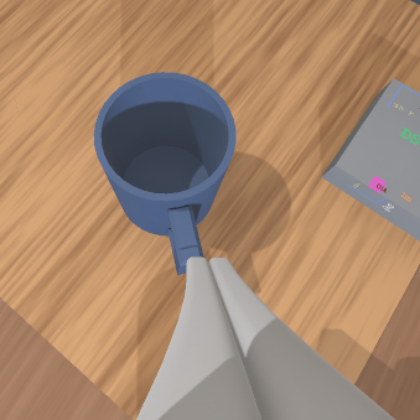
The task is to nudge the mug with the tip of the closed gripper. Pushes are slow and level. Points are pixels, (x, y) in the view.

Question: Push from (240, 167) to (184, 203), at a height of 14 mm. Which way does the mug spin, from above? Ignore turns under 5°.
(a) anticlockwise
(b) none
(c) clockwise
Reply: c
